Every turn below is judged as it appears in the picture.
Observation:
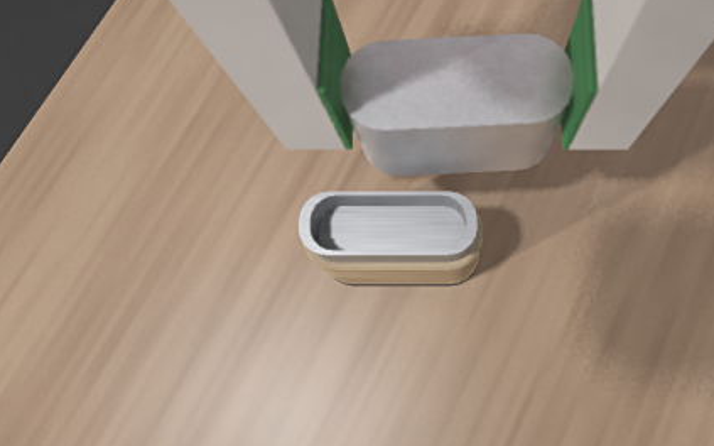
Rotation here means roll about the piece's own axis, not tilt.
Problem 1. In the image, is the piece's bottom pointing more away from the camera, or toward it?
away
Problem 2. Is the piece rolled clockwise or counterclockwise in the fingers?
counterclockwise
